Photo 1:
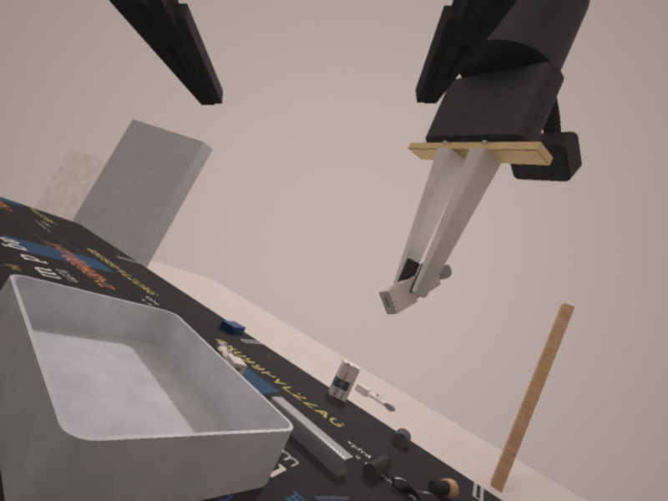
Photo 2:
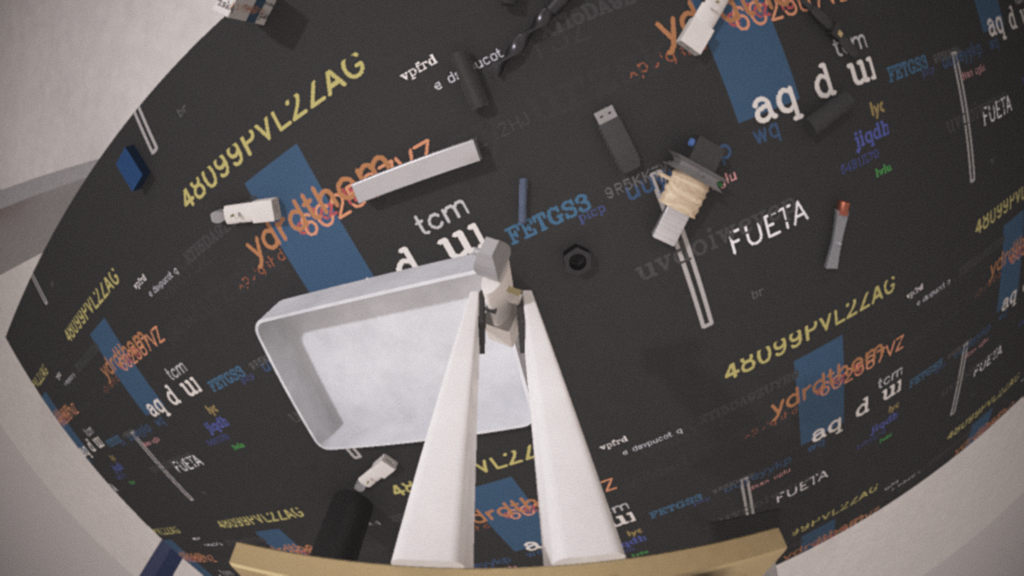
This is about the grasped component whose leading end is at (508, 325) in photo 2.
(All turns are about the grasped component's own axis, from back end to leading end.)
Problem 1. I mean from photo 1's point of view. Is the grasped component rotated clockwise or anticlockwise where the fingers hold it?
anticlockwise
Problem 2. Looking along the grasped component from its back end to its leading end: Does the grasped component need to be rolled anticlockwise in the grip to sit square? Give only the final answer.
yes
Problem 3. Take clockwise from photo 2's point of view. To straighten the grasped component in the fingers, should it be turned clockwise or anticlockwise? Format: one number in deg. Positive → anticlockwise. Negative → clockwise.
24
